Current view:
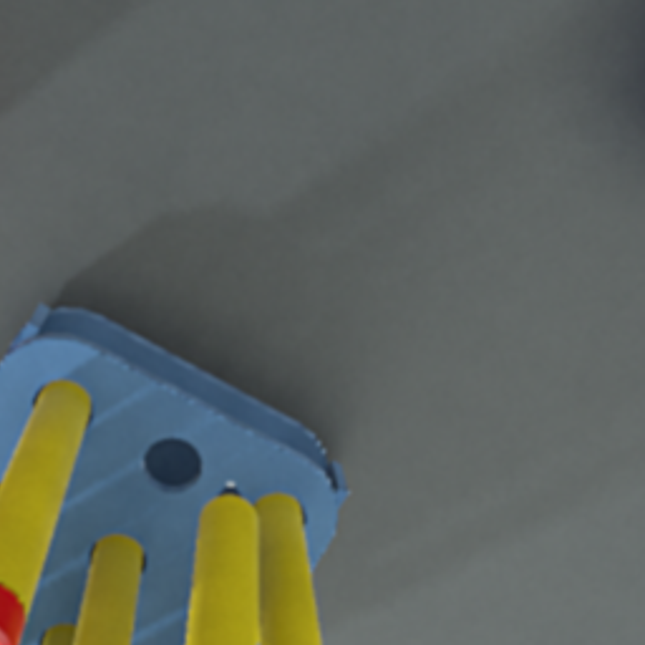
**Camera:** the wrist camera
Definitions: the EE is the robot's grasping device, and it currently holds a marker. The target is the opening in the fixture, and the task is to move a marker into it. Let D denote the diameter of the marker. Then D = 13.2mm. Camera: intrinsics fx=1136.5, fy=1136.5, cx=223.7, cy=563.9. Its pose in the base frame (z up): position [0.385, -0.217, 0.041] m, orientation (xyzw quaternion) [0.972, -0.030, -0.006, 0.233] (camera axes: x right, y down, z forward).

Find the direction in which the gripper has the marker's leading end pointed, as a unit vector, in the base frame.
[0.03, 0.03, -1.00]
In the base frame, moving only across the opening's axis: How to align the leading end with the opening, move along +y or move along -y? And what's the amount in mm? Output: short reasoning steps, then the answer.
Move right ≈ -14.5 mm, along [0.99, -0.11, 0.00]
Move to the far side ≈ 4.3 mm, along [-0.11, -0.99, 0.00]
y: -14.5 × -0.11 + 4.3 × -0.99 = -2.7 mm
So: -y, 2.7 mm
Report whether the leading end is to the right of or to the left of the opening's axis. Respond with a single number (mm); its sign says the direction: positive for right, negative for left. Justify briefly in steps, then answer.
Leading end at [230, 484], opening at [172, 465]
Gap along the axis ≈ 20.8 mm
Pushed straight in, it lands at [230, 452]
Its miss has a component of 57.0 px right
Scale that way ≈ 3.92 px/mm
Offset = 57.0 / 3.92 = 14.5 mm
So: 14.5
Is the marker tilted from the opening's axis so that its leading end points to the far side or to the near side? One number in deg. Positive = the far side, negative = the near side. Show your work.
Leading end at [230, 484]
50 mm back along its center line: [224, 588]
If it were straight, that would be at [232, 582]
The difference has a component of 6.7 px to the far side
At about 4.43 px/mm, that's 6.7 / 4.43 = 1.5 mm
Its tail end leans asin(1.5 / 50) = 2° that way, so its leading end points to the near side
So: -2
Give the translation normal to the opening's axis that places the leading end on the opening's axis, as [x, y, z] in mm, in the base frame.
[-14.9, -2.7, 0.0]
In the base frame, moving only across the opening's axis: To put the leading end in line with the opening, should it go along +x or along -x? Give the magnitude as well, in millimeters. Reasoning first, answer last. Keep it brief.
Move right ≈ -14.5 mm, along [0.99, -0.11, 0.00]
Move to the far side ≈ 4.3 mm, along [-0.11, -0.99, 0.00]
x: -14.5 × 0.99 + 4.3 × -0.11 = -14.8 mm
So: -x, 14.8 mm
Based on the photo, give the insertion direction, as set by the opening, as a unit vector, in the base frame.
[0.00, 0.00, -1.00]
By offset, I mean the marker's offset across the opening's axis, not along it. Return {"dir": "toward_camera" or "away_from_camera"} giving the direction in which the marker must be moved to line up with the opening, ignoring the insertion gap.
{"dir": "away_from_camera"}
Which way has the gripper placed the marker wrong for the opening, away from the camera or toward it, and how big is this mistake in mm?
Toward the camera, 4.3 mm.
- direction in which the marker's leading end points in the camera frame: [0.03, -0.48, 0.88]
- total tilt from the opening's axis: 2 degrees
